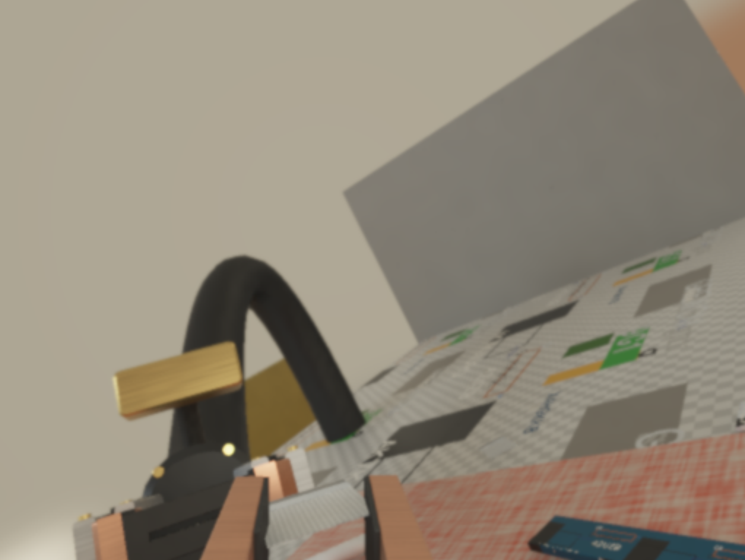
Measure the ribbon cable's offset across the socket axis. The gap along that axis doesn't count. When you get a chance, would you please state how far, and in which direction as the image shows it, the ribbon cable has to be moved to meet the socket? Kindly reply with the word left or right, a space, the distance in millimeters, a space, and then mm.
left 28.4 mm
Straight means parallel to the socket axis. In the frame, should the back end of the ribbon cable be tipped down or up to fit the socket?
up
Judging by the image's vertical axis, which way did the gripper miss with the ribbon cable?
Up
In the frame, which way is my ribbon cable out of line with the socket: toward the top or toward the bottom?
top
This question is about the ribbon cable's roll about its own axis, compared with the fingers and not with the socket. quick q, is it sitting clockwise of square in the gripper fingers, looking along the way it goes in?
no
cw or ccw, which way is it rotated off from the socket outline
cw
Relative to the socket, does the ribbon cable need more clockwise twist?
No.
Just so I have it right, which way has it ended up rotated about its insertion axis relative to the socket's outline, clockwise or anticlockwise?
Clockwise
